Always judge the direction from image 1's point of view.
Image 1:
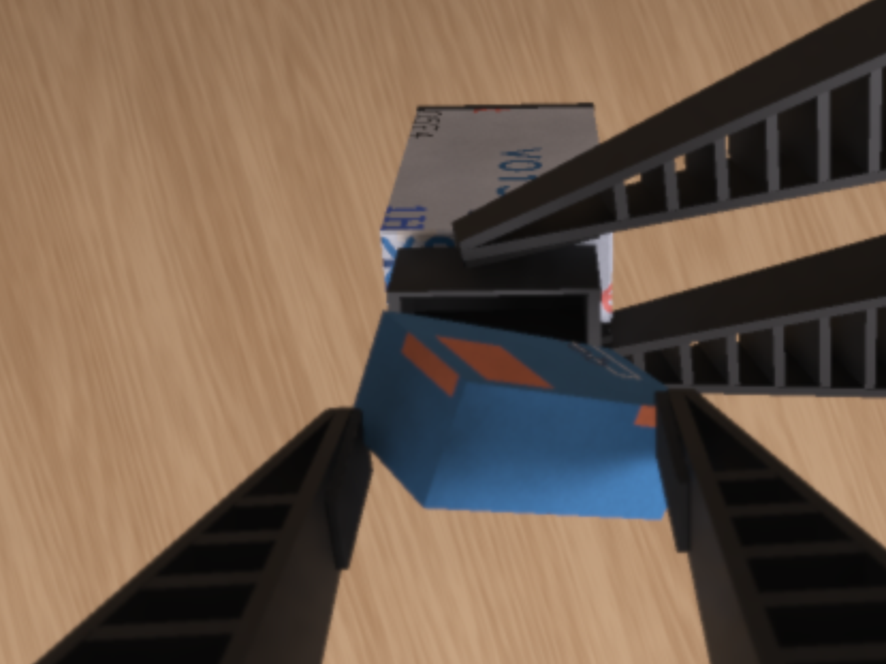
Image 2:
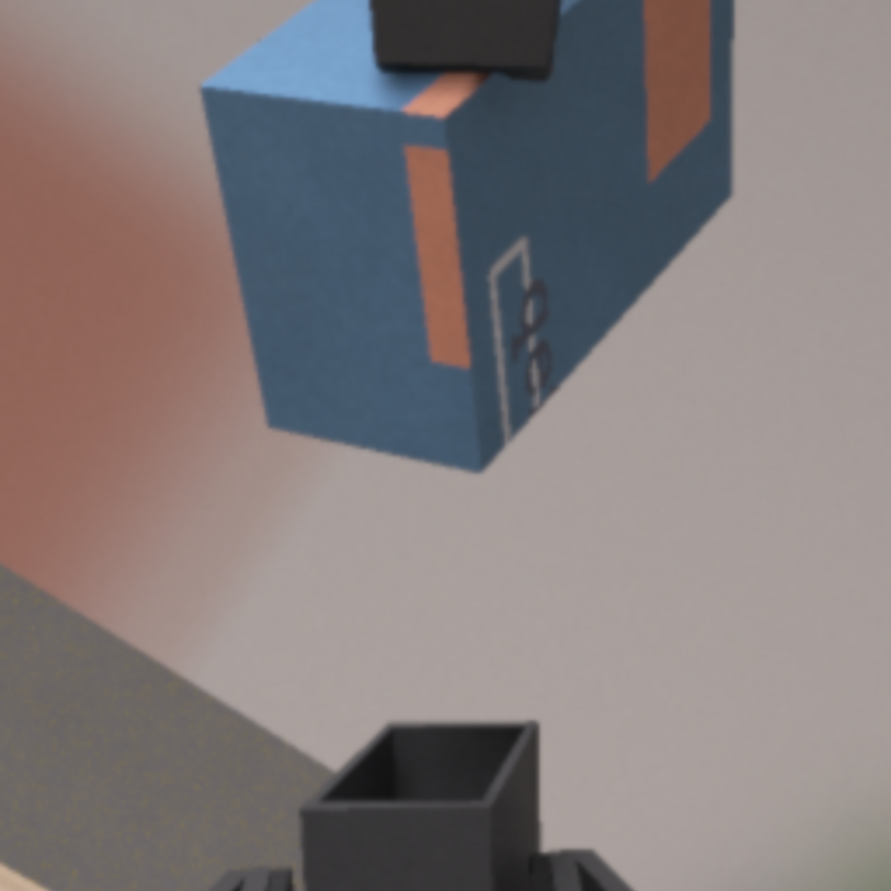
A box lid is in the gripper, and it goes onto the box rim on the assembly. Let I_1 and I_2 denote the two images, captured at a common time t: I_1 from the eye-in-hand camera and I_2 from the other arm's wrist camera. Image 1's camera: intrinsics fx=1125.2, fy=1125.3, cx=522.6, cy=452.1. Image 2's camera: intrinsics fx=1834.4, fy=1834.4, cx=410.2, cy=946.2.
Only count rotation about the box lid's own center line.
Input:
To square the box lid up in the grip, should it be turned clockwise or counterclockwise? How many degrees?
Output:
26.6 degrees counterclockwise
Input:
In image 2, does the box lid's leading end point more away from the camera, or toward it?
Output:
Away
